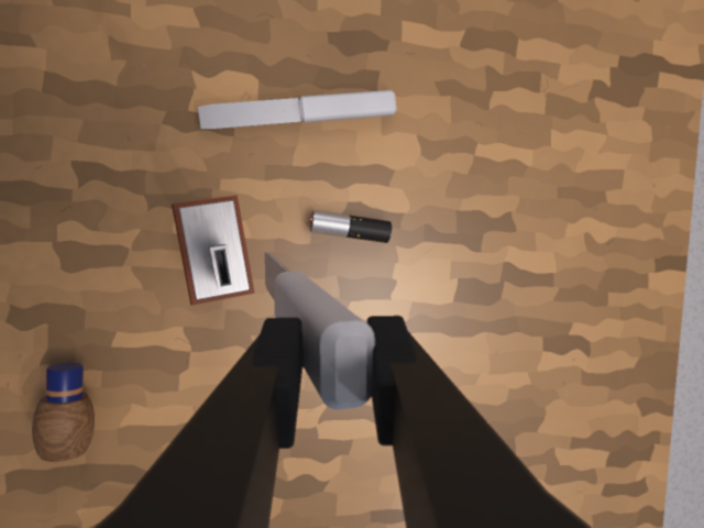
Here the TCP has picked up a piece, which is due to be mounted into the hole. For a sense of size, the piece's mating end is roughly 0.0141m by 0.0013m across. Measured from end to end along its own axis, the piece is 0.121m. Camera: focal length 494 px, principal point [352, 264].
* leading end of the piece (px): [265, 268]
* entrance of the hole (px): [222, 267]
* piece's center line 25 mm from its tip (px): [274, 278]
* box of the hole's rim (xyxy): [216, 250, 229, 284]
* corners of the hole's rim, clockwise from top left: [216, 251], [223, 250], [229, 283], [222, 284]
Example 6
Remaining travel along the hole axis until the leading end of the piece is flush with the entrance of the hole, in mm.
Hard to tell from nearly end-on: probably 46 to 72 mm. A side view would settle it.
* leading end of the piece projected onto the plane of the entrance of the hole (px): [252, 262]
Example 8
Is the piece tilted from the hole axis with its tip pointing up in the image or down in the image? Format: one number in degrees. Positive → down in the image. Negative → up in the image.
-5
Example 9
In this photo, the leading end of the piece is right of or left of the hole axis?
right
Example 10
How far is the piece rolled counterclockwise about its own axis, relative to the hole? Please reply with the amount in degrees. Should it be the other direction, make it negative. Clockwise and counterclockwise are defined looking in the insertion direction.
-8
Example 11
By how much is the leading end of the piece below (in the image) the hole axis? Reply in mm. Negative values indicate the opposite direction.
-2.6
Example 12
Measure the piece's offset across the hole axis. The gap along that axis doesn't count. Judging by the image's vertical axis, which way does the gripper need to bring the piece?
Down
